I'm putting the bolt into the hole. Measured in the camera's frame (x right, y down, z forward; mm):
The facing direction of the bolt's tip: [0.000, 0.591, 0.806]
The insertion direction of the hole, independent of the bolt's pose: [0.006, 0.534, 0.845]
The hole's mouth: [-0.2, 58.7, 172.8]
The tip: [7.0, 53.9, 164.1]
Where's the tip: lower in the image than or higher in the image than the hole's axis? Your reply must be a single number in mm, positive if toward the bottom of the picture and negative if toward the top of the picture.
1

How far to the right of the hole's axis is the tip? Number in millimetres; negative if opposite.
7

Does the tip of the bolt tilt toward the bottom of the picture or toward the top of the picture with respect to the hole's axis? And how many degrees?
4.0 degrees down

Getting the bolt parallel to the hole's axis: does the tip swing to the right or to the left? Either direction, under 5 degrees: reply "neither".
neither
